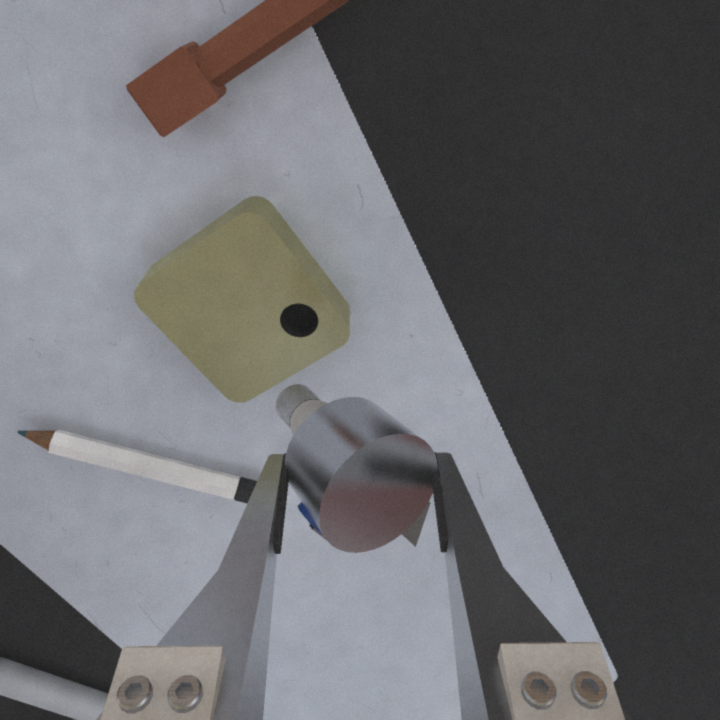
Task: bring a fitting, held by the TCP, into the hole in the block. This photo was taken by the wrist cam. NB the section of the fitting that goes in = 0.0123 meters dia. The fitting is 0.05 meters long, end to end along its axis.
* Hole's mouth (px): (299, 320)
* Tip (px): (293, 401)
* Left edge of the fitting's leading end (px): (275, 403)
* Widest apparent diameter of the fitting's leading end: 38 px
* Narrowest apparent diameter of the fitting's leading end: 30 px
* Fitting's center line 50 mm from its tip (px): (380, 493)
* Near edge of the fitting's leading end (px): (294, 384)
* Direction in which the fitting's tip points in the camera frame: [-0.50, -0.40, 0.77]
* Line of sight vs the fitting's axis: 38°
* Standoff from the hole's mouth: 30 mm
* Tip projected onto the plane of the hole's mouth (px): (300, 349)
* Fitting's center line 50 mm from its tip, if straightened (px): (275, 525)
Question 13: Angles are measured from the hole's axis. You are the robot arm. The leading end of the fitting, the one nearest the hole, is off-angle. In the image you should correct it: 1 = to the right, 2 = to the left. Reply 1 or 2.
1
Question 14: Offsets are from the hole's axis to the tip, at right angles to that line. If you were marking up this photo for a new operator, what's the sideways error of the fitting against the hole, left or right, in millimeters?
Right, 2 mm
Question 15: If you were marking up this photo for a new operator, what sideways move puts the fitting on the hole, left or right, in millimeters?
Left, 2 mm
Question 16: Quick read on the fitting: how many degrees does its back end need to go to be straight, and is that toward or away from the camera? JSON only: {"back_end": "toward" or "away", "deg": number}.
{"back_end": "away", "deg": 10}
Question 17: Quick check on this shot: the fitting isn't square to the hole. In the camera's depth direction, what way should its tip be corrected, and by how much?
Toward the camera, 10°
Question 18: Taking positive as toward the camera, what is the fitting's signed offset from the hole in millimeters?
-11 mm
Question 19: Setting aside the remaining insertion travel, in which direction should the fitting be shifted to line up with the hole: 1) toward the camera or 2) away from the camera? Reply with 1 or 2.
1
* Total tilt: 30°
